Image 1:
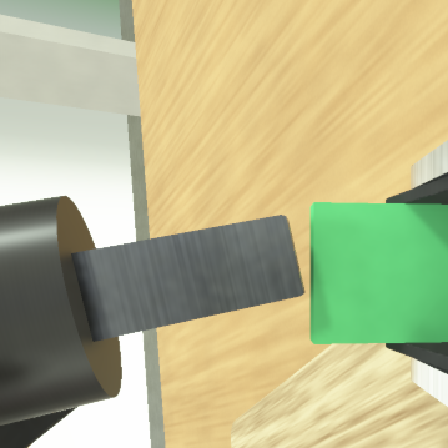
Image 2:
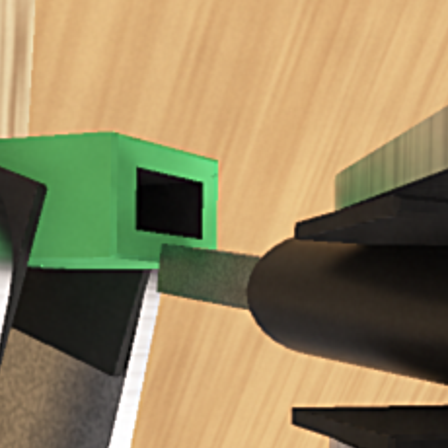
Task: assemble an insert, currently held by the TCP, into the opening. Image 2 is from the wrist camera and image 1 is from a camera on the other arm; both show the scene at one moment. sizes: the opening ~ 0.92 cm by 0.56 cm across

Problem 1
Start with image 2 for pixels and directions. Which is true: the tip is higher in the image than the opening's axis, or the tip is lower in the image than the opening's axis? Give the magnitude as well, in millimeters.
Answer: lower, 6.1 mm

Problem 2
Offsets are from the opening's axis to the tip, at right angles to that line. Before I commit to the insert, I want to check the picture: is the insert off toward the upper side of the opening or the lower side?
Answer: It's off toward the lower side in the picture.

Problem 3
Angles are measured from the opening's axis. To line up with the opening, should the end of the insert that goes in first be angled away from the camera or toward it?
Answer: toward

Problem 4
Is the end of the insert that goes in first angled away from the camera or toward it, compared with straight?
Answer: away

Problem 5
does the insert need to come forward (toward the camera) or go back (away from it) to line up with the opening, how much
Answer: forward, 1.1 mm

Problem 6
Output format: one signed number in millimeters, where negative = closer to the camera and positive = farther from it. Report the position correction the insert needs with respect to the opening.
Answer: -1.1

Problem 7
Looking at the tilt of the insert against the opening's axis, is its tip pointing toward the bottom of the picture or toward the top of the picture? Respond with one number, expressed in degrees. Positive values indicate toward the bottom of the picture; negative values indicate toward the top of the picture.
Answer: -6

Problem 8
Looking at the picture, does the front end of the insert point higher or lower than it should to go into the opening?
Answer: higher
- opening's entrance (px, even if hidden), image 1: [317, 273]
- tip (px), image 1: [296, 255]
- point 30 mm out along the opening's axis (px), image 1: [14, 273]
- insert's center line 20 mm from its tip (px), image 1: [70, 301]
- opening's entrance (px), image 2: [170, 205]
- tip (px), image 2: [193, 270]
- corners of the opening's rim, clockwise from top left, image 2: [136, 166], [203, 182], [202, 240], [135, 230]
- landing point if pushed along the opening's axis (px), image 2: [182, 270]
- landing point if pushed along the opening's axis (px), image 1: [308, 255]

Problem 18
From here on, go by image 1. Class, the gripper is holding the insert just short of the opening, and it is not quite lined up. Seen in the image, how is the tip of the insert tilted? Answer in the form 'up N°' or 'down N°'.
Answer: up 12°

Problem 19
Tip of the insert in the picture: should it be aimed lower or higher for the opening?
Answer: lower
